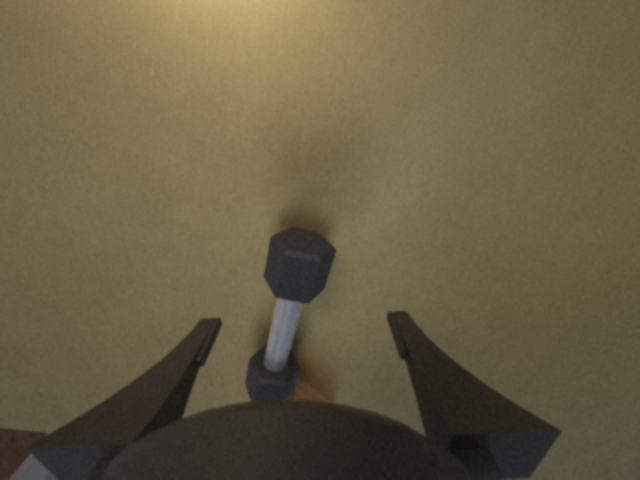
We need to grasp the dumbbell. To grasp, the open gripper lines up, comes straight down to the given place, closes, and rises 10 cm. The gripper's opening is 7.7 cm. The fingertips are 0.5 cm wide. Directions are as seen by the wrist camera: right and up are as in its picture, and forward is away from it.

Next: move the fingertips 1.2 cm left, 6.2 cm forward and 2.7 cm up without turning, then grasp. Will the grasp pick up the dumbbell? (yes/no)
no
